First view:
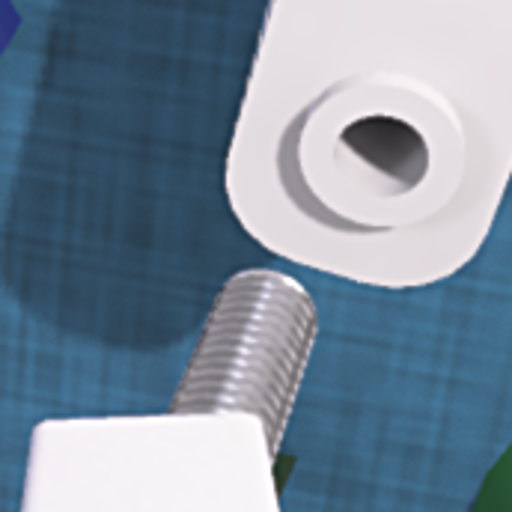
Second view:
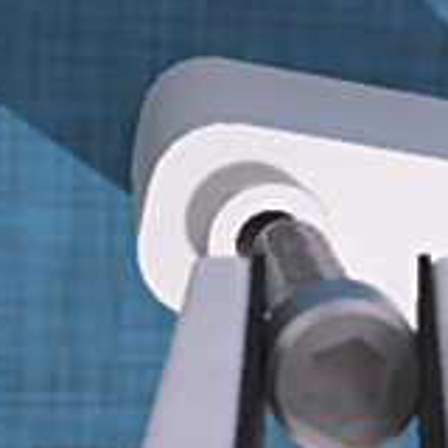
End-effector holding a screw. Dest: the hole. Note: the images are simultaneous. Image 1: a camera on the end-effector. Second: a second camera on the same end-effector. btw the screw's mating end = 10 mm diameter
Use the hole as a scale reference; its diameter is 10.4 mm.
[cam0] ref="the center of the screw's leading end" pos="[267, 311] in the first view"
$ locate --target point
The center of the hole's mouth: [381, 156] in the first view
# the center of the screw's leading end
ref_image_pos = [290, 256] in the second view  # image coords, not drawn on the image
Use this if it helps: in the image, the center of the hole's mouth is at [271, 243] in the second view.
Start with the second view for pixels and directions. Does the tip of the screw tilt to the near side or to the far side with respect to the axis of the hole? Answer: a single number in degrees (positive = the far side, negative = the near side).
6
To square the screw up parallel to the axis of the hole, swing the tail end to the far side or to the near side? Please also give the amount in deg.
6° to the far side
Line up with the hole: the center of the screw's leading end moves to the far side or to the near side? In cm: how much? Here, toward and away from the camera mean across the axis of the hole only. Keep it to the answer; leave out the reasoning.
0.9 cm to the far side
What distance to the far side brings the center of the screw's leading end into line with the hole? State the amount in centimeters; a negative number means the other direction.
0.9
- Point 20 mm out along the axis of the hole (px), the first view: [371, 264]
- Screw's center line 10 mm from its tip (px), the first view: [241, 378]
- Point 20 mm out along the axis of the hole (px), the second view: [288, 298]
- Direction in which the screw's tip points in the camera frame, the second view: [-0.15, -0.18, 0.97]
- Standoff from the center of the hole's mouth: 2.8 cm
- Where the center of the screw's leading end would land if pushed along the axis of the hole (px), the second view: [265, 182]
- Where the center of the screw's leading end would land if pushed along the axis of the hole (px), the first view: [296, 153]
